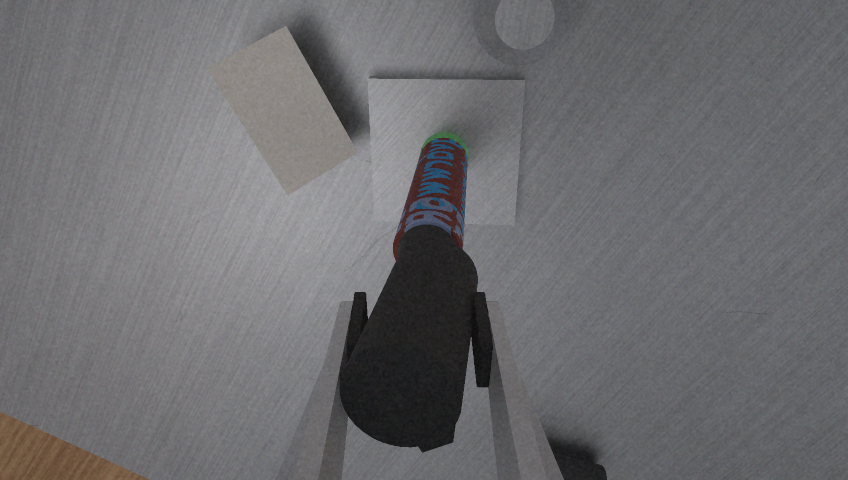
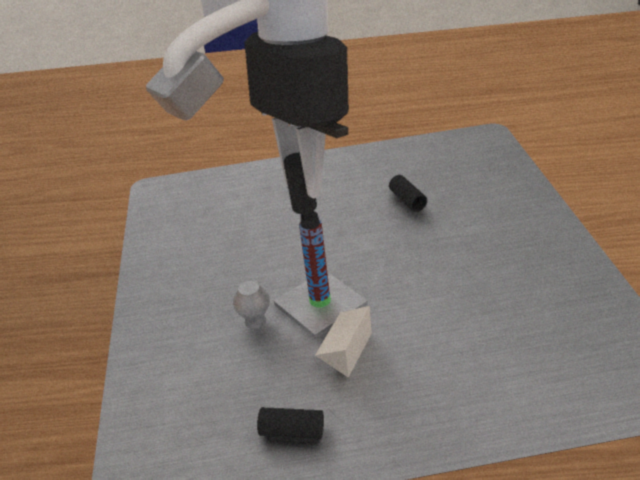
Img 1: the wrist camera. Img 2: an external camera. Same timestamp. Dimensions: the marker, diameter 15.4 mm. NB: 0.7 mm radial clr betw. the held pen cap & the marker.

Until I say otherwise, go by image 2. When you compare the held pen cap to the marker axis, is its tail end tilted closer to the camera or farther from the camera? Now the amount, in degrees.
Closer, 5°

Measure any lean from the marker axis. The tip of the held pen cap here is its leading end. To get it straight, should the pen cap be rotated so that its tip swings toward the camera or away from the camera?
Toward the camera

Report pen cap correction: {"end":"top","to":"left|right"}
{"end":"top","to":"right"}

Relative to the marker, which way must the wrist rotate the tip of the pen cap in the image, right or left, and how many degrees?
Left, 2 degrees

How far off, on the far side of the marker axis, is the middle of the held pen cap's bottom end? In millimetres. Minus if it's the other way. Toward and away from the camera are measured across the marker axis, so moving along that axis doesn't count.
1.8
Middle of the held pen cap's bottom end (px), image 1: (435, 278)
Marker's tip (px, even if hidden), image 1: (423, 276)
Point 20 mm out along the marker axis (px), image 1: (414, 324)
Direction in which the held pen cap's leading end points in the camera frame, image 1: [0.15, -0.37, 0.92]
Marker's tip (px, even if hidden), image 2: (308, 210)
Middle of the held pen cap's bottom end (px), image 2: (304, 206)
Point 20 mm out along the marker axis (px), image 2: (305, 188)
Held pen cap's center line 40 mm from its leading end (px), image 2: (297, 164)
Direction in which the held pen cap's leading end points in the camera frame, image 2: [0.11, 0.73, 0.67]
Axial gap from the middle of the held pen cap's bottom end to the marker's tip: 2.8 mm
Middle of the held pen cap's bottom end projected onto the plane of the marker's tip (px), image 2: (304, 209)
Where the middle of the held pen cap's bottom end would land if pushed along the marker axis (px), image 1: (435, 272)

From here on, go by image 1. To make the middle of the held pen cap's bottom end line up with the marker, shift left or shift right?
Left

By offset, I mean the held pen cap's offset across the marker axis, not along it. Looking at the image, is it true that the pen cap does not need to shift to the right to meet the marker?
Yes
